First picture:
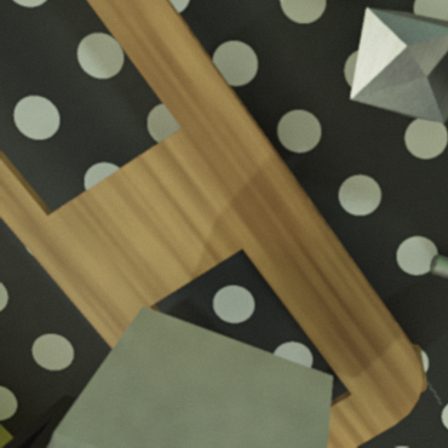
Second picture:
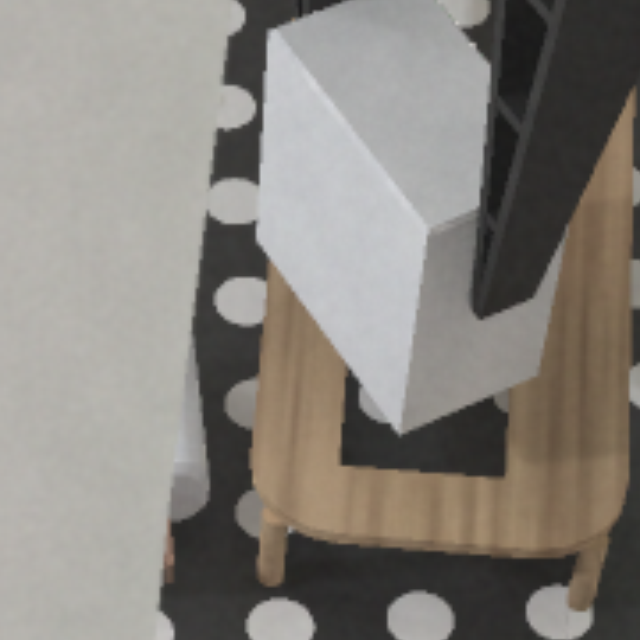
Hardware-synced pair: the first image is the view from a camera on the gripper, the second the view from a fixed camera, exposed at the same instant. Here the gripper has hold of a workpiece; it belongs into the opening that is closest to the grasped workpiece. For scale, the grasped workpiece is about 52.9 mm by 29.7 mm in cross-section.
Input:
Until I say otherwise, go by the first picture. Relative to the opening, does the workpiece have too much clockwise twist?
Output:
No.

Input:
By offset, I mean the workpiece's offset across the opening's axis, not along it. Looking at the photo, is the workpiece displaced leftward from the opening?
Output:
Yes

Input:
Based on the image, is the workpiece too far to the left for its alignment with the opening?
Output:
Yes

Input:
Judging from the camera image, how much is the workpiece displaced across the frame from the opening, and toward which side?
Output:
6 mm toward the left

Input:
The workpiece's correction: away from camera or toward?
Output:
Toward the camera.

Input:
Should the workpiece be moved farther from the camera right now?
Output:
No
